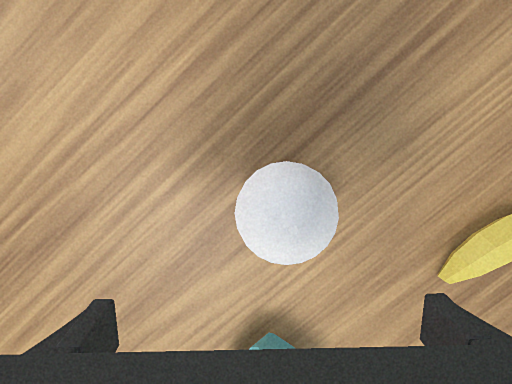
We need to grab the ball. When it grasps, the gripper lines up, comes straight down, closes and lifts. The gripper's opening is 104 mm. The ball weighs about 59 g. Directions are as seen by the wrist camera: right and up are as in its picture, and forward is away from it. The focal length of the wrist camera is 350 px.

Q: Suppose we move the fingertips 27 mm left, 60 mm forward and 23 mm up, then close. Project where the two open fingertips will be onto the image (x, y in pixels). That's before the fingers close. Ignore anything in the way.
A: (110, 233) and (313, 231)

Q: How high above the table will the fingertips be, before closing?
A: 46 mm

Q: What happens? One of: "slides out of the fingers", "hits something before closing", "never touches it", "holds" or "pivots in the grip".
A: hits something before closing

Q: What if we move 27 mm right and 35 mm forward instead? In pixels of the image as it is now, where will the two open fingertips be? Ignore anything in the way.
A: (211, 292) and (445, 288)

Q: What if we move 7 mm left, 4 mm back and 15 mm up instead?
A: (91, 281) and (406, 276)

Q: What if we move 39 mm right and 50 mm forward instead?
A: (238, 283) and (452, 280)

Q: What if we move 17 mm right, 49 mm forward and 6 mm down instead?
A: (193, 297) and (408, 293)

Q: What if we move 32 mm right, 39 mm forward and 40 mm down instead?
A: (222, 379) and (450, 374)

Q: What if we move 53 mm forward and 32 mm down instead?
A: (160, 347) and (370, 342)
